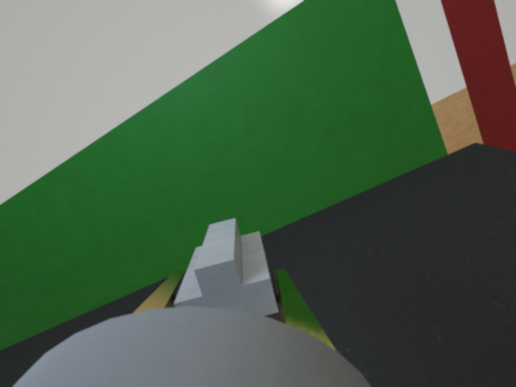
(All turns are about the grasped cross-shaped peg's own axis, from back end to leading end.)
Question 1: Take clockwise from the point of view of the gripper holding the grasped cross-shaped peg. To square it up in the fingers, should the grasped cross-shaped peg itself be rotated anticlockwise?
No
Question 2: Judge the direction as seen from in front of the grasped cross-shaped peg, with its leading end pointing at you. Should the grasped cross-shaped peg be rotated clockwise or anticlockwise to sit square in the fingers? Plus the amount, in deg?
14° anticlockwise
